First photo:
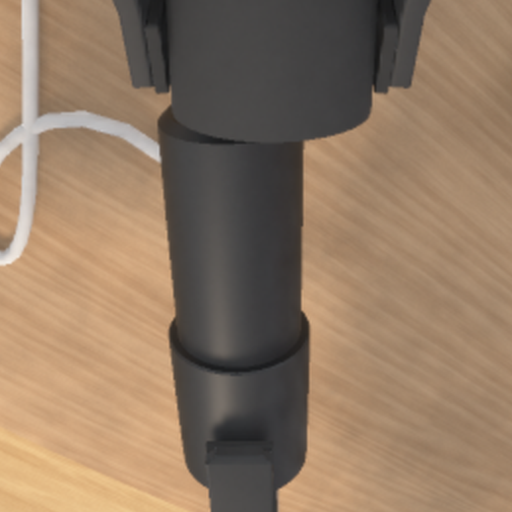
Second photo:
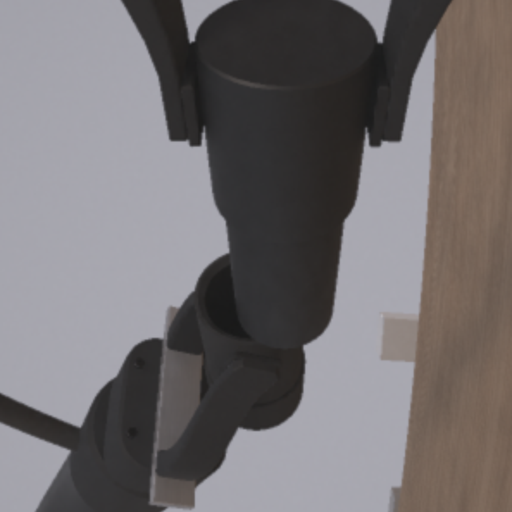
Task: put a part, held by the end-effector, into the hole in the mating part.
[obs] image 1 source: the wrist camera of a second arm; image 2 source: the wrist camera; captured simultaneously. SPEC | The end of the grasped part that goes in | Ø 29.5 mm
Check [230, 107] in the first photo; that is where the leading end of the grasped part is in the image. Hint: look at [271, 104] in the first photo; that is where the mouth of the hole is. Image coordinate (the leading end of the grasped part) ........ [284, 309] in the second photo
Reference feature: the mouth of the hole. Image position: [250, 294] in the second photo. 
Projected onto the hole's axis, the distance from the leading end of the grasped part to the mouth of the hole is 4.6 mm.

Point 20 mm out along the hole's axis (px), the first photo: [271, 200]
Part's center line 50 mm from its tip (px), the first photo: [238, 311]
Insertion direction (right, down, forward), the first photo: [0.00, -0.81, -0.58]
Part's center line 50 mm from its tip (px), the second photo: [285, 200]
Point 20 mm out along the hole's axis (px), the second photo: [247, 257]
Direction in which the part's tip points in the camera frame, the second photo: [-0.02, 0.52, 0.85]
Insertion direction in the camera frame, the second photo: [-0.03, 0.51, 0.86]
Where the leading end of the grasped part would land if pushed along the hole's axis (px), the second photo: [284, 316]
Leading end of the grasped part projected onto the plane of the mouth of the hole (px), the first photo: [229, 85]
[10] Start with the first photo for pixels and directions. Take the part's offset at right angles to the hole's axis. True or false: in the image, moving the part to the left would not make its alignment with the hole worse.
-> False
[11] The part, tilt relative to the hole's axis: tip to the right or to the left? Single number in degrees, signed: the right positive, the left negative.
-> -1
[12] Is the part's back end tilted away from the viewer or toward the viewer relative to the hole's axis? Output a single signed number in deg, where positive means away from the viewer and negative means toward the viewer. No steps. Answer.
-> -1
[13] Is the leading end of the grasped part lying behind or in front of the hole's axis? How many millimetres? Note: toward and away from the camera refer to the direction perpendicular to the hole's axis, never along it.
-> Behind, 11 mm
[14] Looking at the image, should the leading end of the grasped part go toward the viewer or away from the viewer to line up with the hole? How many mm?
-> Toward, 11 mm
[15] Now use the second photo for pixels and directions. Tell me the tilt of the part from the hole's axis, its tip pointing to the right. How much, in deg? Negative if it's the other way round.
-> 1
